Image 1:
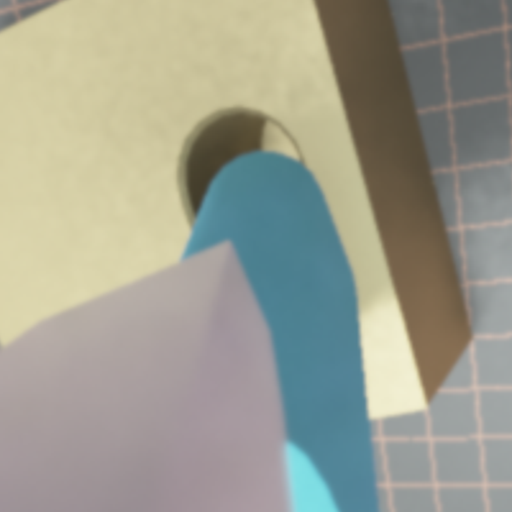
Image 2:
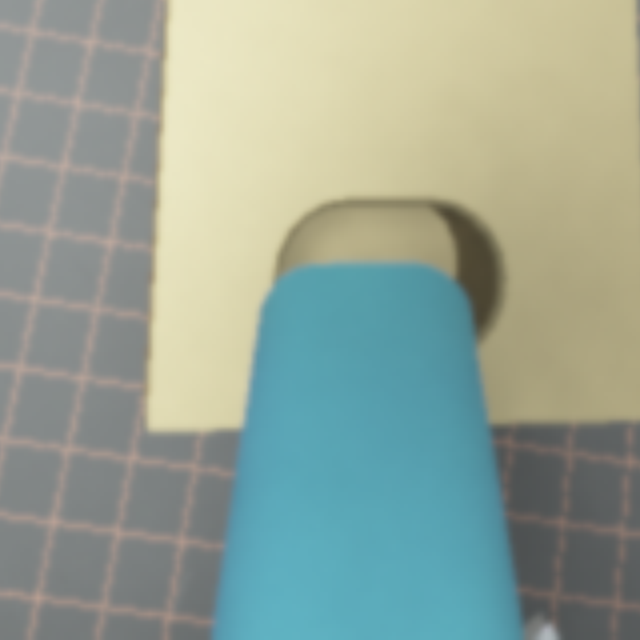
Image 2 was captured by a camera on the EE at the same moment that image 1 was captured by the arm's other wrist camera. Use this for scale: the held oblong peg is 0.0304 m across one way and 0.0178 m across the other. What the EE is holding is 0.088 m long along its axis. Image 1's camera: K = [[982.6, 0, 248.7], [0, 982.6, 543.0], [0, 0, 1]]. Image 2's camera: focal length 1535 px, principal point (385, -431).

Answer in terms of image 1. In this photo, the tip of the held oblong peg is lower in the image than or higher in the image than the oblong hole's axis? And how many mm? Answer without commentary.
lower, 2.4 mm
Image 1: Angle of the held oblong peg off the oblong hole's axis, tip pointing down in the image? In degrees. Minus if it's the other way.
-0.6
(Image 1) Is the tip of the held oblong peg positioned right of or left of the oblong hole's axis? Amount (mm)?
right, 6.8 mm
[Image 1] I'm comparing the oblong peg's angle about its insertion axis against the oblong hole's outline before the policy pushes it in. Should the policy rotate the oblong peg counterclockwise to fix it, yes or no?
No.
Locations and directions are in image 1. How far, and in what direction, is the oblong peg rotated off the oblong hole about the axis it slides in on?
2.5 degrees counterclockwise
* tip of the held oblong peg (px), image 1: (281, 255)
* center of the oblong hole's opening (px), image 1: (254, 226)
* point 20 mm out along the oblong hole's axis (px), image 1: (198, 259)
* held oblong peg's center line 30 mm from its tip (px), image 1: (274, 325)
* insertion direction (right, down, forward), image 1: [0.39, -0.48, 0.78]
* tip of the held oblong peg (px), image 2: (364, 326)
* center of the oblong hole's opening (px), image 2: (391, 280)
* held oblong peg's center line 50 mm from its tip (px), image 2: (366, 539)
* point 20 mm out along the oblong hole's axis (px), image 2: (415, 293)
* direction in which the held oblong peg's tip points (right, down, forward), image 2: [-0.02, 0.04, 1.00]
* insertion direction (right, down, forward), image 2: [-0.16, 0.34, 0.93]
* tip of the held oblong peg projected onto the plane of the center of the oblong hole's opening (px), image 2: (359, 322)
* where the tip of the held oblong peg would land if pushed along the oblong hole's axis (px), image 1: (295, 246)
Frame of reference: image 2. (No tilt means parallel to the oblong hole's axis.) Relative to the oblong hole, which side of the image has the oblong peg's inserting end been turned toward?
Right
